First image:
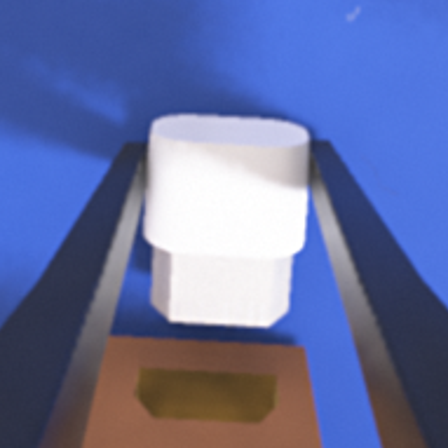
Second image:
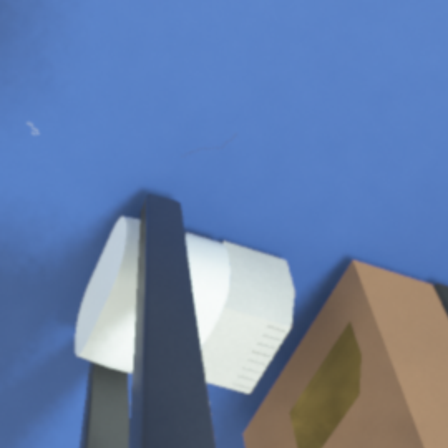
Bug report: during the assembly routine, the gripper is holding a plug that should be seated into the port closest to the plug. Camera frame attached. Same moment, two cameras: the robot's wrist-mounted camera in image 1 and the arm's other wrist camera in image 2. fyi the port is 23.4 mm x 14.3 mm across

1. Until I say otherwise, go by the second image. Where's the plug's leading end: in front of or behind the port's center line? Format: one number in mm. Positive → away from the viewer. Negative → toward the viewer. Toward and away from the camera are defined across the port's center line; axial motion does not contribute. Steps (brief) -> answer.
The second image: leading end at (264,334), port at (326,397)
The first image: leading end at (219,304), port at (207,394)
Let g be the gap along the axis, d the offset away from the second image's camera, and s the offset downward in the second image
s ≈ -7.7 mm
In the second image it looks 12.8 mm out along the axis: 0.89 g + 0.45 d + 0.01 s = 12.8
In the first image it looks 1.2 mm across the axis (right is positive): -0.63 d - 0.78 s = 1.2
Solving: g = 10.6 mm, d = 7.6 mm
Final answer: 7.6
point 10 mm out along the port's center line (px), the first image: (210,339)
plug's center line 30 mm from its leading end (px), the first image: (229,136)
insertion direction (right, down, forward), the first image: [-0.05, 0.97, 0.24]
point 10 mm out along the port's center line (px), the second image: (273,383)
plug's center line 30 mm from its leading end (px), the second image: (105,288)
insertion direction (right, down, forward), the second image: [0.93, 0.29, 0.21]
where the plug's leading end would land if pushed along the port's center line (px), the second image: (318,349)
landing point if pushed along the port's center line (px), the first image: (216,360)
